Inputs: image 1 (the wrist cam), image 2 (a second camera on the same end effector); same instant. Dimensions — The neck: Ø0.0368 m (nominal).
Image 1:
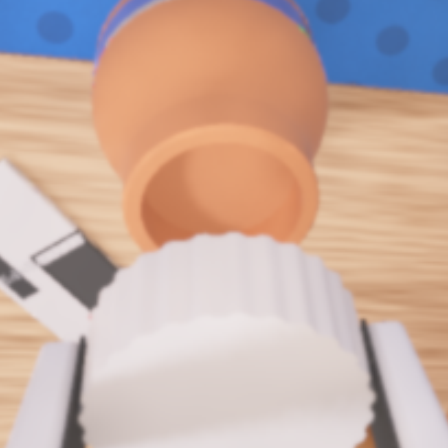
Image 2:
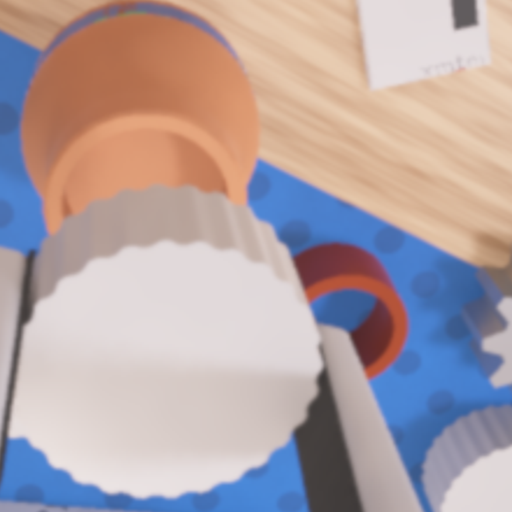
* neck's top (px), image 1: [222, 208]
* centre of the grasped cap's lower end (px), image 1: [225, 335]
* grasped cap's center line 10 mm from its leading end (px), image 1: [227, 385]
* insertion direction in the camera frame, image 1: [-0.12, -0.60, 0.79]
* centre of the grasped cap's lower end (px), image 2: [160, 309]
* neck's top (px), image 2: [146, 205]
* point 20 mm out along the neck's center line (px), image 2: [149, 261]
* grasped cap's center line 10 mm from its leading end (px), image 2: [165, 349]
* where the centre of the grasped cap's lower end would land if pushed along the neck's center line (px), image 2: [153, 212]
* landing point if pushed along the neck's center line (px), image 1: [213, 206]
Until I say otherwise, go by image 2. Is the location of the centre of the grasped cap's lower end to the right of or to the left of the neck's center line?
right
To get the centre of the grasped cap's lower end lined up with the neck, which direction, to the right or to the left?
left
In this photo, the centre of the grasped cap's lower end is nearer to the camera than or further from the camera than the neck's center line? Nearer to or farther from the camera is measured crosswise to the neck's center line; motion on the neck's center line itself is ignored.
further
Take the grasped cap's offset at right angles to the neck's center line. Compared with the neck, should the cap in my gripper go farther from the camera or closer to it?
It should go closer to the camera.
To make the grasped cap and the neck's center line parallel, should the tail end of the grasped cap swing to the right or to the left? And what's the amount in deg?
left, 1.5°
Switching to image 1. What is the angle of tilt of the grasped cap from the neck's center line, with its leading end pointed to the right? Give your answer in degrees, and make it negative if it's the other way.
1.9
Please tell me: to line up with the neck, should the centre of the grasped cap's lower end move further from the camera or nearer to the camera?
further
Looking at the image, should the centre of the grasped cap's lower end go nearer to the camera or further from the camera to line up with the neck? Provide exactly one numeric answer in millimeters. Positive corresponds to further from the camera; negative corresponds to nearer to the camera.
1
